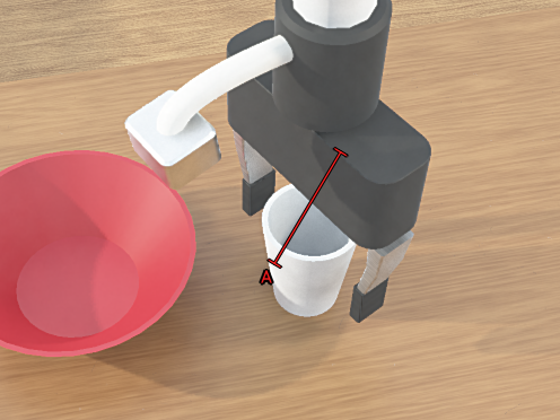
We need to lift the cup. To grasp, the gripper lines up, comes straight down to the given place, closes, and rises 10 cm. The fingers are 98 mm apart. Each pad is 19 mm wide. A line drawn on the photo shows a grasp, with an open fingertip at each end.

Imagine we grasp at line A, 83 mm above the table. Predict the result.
The fingers miss it, and close on air.
